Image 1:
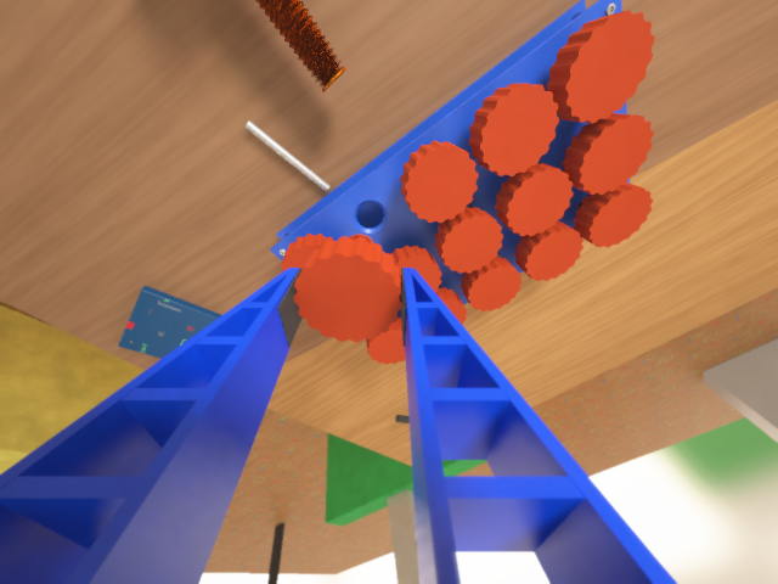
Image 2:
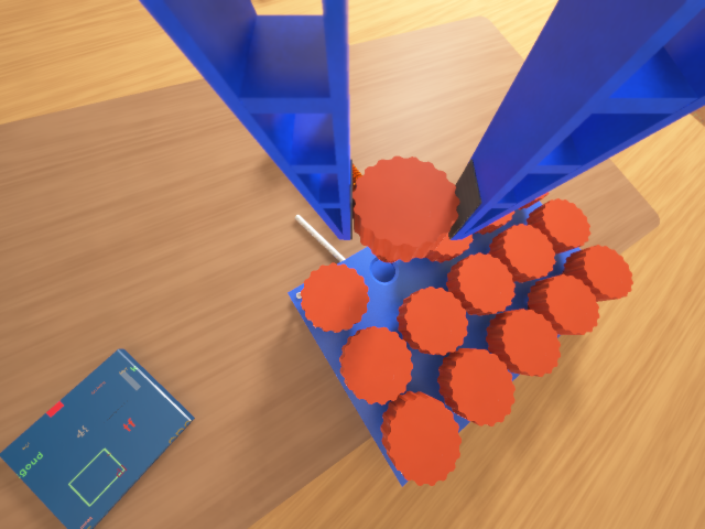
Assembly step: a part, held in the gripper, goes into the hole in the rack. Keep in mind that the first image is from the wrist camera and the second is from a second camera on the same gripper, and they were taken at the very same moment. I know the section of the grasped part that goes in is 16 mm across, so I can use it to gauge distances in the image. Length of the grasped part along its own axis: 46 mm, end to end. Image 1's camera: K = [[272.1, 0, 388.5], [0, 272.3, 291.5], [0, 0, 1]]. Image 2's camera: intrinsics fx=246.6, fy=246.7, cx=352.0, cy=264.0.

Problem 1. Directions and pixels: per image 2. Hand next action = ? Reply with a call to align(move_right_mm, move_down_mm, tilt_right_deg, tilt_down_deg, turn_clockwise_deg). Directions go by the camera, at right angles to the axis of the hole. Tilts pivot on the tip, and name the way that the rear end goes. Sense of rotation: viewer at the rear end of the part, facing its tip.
align(9.0, -0.1, 9, 3, 0)
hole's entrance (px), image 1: (370, 217)
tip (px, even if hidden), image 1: (360, 248)
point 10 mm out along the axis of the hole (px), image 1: (372, 223)
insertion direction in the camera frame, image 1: [-0.15, -0.59, 0.79]
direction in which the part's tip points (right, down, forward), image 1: [0.00, -0.55, 0.84]
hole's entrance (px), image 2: (384, 269)
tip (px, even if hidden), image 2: (388, 249)
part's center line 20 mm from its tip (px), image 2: (394, 232)
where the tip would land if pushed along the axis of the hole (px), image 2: (371, 269)
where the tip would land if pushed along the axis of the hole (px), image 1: (355, 218)

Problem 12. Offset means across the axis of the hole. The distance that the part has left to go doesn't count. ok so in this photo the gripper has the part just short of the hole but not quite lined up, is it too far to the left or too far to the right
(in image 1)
too far to the left

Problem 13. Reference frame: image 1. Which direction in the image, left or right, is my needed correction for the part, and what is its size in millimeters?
Right, 8.9 mm
